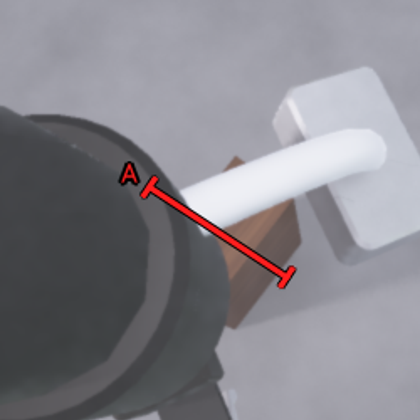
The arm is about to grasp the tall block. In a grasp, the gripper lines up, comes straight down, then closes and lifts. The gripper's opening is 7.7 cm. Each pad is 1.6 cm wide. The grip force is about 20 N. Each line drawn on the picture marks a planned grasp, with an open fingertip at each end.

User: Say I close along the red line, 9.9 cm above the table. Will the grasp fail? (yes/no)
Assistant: no
